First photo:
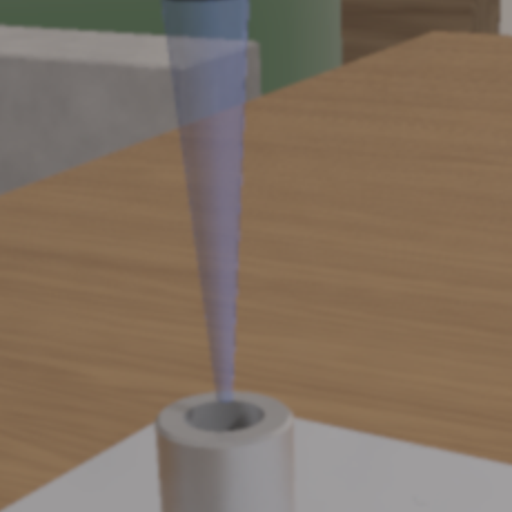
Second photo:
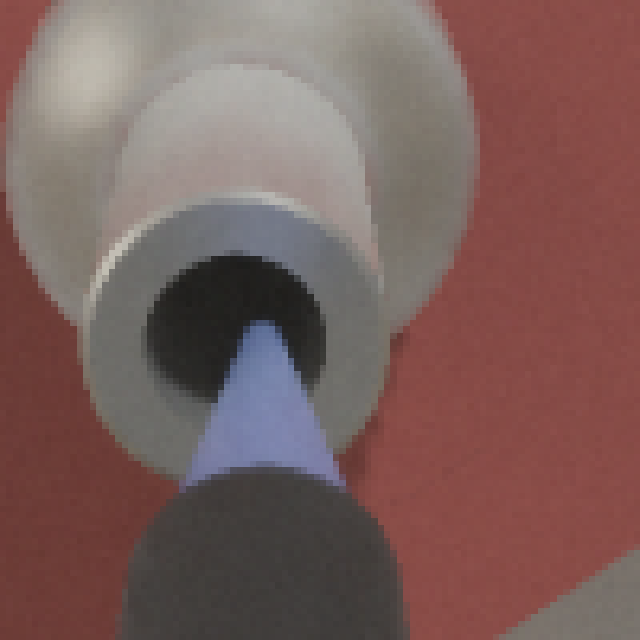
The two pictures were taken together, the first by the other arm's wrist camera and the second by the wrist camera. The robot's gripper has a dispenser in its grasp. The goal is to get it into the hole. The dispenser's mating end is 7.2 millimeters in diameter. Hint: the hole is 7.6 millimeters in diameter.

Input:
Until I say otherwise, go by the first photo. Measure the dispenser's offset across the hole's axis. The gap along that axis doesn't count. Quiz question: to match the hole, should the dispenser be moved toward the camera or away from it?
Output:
Away from it
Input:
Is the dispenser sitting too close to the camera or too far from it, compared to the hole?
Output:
Too close
